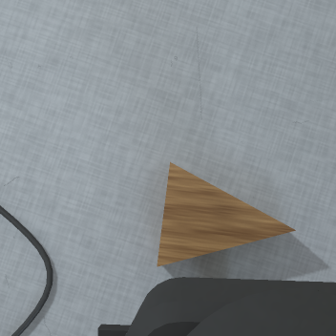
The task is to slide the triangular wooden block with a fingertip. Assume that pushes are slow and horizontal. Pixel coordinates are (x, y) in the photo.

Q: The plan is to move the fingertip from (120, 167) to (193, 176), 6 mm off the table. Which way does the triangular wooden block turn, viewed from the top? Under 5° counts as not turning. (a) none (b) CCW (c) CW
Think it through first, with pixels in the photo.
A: In the photo, it goes mostly right.
The center of mass is at (206, 219).
The push's line passes above the center of mass.
Pushing right, above the center of mass, turns it clockwise.
Answer: c
